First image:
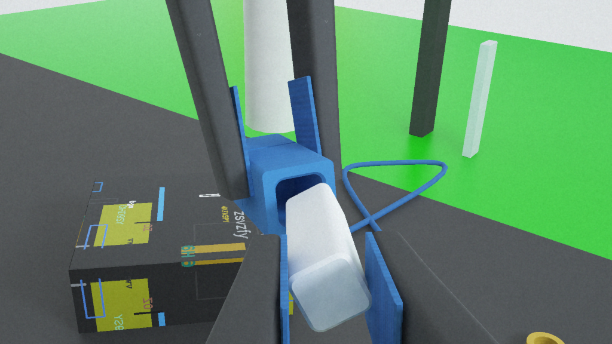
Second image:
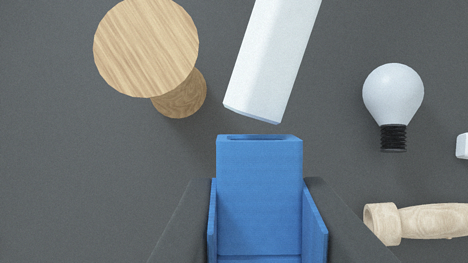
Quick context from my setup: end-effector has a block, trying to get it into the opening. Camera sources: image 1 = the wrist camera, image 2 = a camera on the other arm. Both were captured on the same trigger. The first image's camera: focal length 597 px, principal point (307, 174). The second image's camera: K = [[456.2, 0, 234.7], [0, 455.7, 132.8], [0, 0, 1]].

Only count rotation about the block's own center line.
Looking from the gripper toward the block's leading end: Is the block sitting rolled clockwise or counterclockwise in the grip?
Counterclockwise

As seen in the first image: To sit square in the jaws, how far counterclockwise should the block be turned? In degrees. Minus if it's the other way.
-26.6

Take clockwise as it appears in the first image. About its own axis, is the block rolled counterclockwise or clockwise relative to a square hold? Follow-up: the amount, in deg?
26.6° counterclockwise

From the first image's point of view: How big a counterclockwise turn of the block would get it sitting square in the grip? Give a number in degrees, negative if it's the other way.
-26.6
